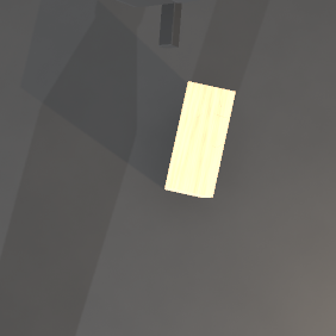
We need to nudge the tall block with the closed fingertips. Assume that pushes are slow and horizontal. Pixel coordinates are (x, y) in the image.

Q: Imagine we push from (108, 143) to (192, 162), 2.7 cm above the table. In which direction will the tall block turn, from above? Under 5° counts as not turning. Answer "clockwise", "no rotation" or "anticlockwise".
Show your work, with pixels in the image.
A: In the image, it goes mostly right.
The center of mass is at (196, 146).
The push's line passes below the center of mass.
Pushing right, below the center of mass, turns it counterclockwise.
Answer: anticlockwise
